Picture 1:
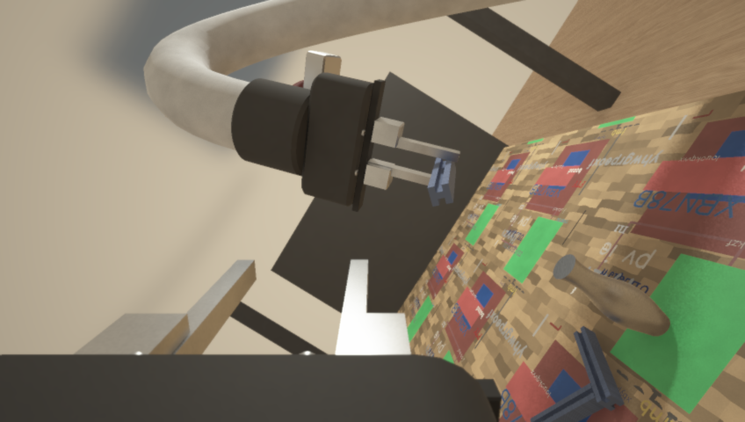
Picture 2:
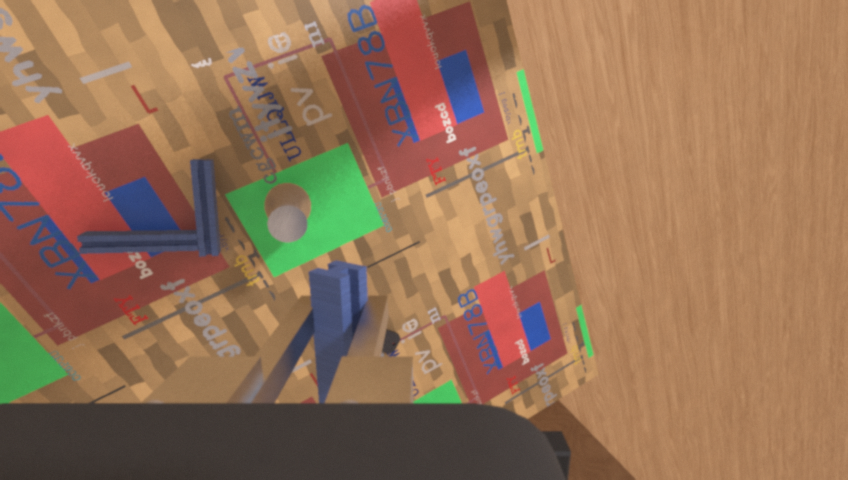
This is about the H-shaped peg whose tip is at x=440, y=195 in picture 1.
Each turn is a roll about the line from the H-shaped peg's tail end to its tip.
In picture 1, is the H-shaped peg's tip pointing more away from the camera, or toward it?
Toward
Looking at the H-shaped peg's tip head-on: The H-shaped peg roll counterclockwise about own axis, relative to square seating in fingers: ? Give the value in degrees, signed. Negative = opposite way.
+28.7
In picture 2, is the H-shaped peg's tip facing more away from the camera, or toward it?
Away
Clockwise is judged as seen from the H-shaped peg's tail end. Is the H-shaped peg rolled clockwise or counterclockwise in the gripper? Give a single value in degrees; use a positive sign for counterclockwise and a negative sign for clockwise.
-28.7
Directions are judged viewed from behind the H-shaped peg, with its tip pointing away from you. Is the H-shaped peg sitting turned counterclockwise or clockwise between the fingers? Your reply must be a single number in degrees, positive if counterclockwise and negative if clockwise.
-28.7
